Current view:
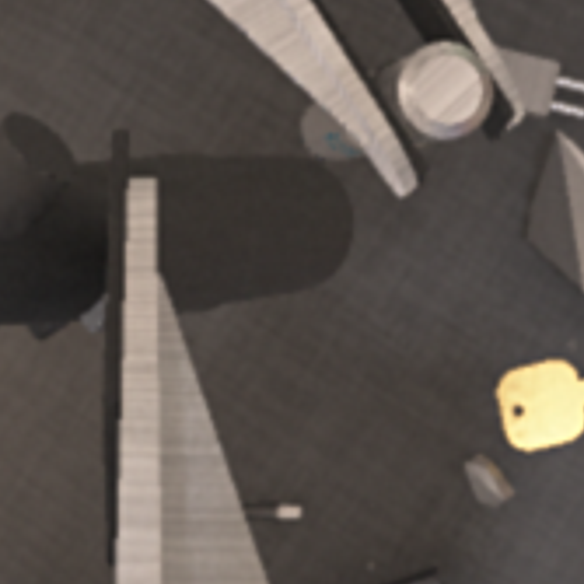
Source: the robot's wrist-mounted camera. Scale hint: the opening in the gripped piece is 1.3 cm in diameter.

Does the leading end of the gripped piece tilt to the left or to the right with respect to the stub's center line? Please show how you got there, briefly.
Leading end at [293, 223]
50 mm back along its center line: [44, 244]
If it were straight, that would be at [344, 236]
The difference has a component of 298.5 px to the left
At about 11.0 px/mm, that's 298.5 / 11.0 = 27.1 mm
Its tail end leans asin(27.1 / 50) = 33° that way, so its leading end points to the right
Final answer: right

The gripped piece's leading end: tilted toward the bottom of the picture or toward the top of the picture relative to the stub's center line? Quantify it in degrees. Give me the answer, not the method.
up, 1 deg

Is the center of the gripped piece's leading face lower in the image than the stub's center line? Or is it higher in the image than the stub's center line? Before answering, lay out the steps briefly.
Leading end at [293, 223], stub at [448, 89]
Gap along the axis ≈ 8.7 mm
Pushed straight on, it lands at [287, 221]
Its miss has a component of 131.3 px toward the bottom of the picture
Scale that way ≈ 7.84 px/mm
Offset = 131.3 / 7.84 = 16.7 mm
Final answer: lower
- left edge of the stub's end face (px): [415, 89]
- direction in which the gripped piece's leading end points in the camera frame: [0.55, 0.06, 0.83]
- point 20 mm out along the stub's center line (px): [481, 78]
